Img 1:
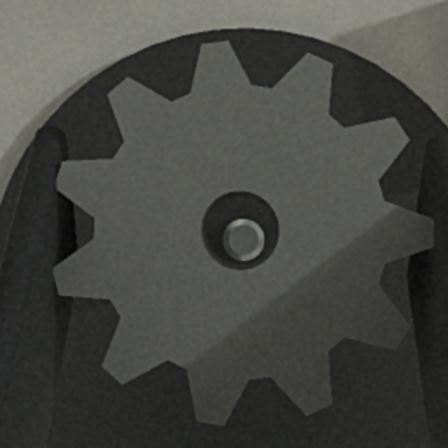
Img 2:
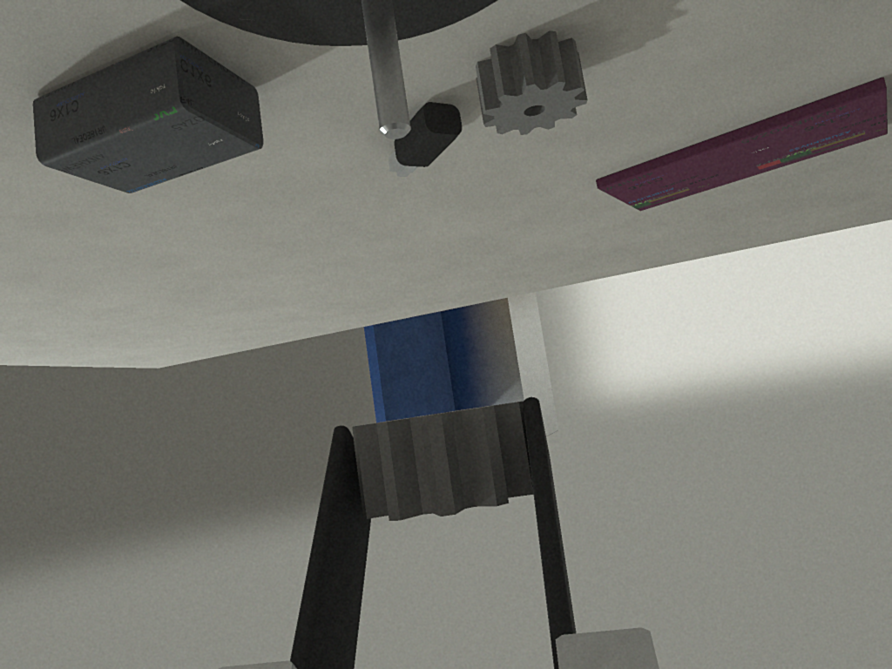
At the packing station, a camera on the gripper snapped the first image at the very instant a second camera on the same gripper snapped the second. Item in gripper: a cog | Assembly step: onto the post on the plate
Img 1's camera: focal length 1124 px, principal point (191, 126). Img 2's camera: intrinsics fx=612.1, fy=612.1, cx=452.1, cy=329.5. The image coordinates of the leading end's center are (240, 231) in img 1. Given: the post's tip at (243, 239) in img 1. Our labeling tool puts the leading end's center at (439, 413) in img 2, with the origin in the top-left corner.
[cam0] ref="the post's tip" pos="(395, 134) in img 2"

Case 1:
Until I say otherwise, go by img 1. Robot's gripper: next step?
Move the cog 1.3 mm toward the bottom of the picture. Then push it straight on.
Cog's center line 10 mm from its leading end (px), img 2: (445, 458)
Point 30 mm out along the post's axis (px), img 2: (413, 255)
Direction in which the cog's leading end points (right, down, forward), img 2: [-0.15, -0.98, 0.13]
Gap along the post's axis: 66.9 mm
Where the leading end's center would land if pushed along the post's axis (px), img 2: (399, 135)
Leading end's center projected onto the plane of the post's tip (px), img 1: (241, 232)
